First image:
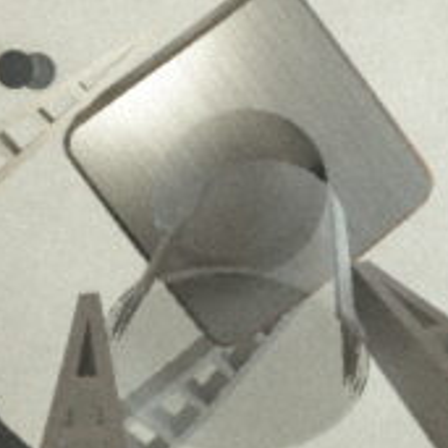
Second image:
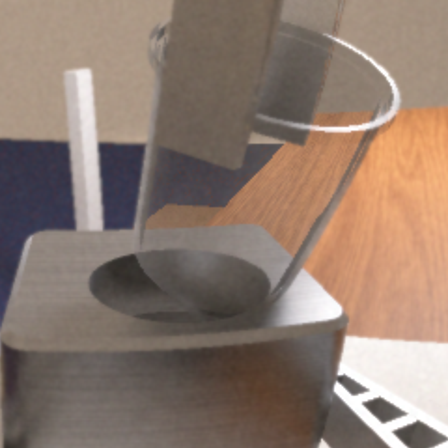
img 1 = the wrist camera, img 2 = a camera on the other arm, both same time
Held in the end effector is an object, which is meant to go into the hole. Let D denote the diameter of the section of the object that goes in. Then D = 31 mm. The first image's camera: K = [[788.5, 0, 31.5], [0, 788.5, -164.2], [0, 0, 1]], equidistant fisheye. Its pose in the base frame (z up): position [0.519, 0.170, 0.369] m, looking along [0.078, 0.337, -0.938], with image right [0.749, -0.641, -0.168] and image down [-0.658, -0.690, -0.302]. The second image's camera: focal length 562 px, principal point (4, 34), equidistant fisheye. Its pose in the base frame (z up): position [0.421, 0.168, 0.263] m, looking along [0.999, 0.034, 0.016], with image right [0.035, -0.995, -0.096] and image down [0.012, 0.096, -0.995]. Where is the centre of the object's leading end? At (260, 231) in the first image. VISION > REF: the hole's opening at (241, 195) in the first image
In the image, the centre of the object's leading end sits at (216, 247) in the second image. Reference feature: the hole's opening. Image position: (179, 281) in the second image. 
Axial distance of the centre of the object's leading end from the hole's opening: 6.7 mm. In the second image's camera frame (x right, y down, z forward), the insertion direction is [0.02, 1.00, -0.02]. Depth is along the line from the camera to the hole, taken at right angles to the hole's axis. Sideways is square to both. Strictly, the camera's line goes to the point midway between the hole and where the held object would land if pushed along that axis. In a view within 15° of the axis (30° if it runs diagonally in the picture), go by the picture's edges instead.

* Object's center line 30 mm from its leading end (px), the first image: (237, 337)
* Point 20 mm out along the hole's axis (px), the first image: (259, 218)
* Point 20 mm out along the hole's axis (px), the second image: (185, 177)
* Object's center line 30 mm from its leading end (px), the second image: (265, 104)
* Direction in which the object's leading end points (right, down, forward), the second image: [-0.06, 0.92, 0.40]
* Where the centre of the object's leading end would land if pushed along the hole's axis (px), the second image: (213, 281)
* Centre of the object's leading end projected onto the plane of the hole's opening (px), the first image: (254, 223)

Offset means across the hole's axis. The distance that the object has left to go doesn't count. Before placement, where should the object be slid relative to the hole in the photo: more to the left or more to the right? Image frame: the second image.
It should be slid more to the left.

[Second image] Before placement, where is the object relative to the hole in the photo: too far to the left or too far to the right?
It's too far to the right.

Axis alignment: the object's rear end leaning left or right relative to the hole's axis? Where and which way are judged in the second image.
Right

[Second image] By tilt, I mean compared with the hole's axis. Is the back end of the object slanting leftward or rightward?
It slants rightward.

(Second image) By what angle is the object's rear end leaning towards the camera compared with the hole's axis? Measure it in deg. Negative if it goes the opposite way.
22

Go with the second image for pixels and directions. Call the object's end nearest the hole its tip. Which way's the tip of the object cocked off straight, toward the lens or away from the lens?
Away
